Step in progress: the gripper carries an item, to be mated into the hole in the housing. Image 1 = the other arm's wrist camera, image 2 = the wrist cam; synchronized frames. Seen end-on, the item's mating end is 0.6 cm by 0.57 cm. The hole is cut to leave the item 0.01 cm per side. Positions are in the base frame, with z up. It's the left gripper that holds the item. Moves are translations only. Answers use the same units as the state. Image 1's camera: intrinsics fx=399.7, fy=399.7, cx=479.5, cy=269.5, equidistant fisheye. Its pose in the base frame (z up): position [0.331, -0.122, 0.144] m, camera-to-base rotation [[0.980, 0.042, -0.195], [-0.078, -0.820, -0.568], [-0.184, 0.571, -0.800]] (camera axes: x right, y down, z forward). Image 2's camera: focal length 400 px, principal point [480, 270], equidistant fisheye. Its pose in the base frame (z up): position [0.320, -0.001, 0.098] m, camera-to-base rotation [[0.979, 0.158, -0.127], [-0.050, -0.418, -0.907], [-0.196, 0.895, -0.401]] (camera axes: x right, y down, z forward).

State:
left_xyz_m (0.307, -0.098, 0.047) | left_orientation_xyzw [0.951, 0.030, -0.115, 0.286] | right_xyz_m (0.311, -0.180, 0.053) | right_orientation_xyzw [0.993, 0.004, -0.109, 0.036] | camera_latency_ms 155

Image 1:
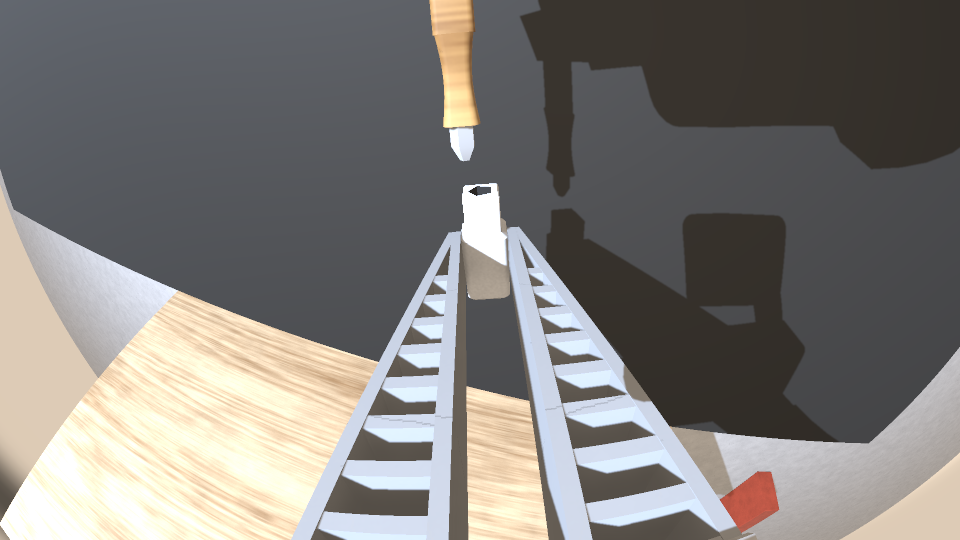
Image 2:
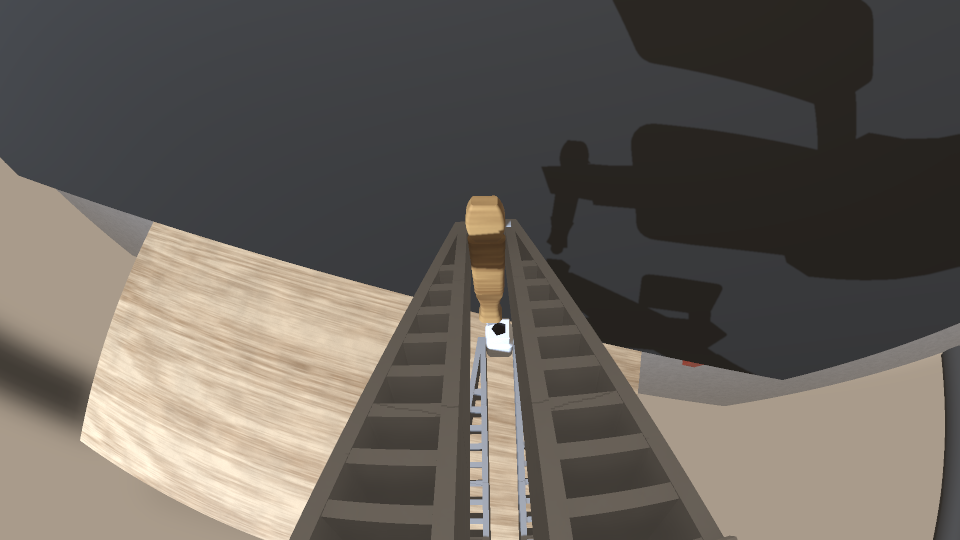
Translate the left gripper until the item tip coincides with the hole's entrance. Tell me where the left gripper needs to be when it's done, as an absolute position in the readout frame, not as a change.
(0.310, -0.107, 0.047)
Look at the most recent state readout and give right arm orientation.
[0.993, 0.004, -0.109, 0.036]
